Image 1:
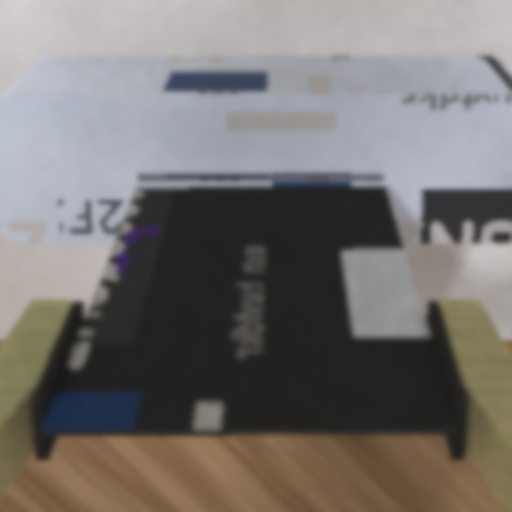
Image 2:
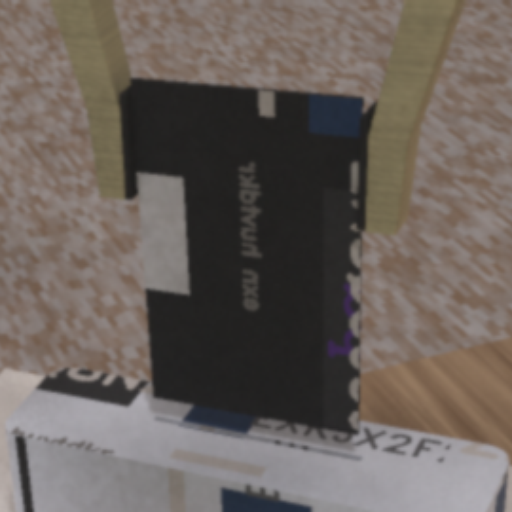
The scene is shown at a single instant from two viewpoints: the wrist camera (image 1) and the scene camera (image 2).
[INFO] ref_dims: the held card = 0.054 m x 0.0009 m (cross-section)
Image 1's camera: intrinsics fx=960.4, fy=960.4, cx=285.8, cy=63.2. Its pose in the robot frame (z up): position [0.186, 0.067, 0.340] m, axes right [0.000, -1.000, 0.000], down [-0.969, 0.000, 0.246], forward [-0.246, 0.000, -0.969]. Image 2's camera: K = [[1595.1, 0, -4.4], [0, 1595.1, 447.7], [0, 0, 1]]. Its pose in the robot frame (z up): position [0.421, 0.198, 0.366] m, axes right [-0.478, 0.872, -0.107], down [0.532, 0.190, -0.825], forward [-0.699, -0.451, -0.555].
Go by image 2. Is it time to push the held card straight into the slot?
Yes. It's lined up and straight, so push it straight in.
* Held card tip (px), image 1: [261, 187]
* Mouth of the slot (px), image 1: [260, 177]
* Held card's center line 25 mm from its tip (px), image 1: [258, 236]
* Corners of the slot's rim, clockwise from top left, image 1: [139, 173], [382, 173], [382, 182], [139, 182]
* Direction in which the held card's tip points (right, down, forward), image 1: [-0.01, -0.25, 0.97]
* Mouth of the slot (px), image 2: [254, 437]
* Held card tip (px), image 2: [253, 415]
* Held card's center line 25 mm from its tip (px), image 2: [250, 328]
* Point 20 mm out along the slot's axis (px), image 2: [253, 370]
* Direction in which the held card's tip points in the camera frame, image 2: [0.12, 0.83, 0.55]
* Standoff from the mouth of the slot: 6.8 mm
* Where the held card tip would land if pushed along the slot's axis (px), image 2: [253, 438]
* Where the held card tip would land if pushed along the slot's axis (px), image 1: [261, 176]
